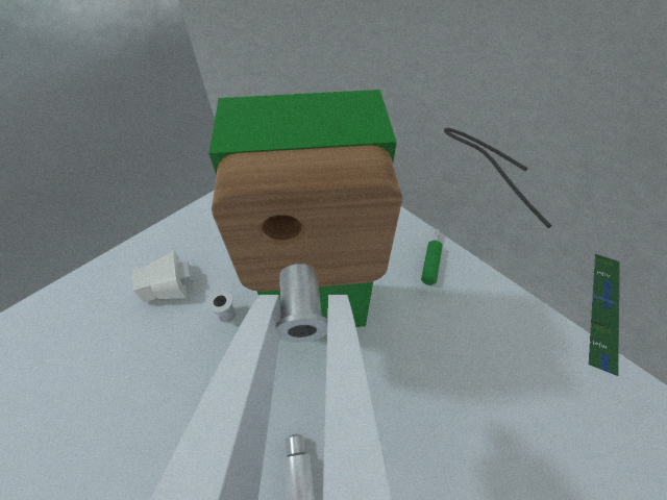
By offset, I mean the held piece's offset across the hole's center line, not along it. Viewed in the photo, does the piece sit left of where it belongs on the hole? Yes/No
No
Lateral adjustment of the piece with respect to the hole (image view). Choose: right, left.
Left
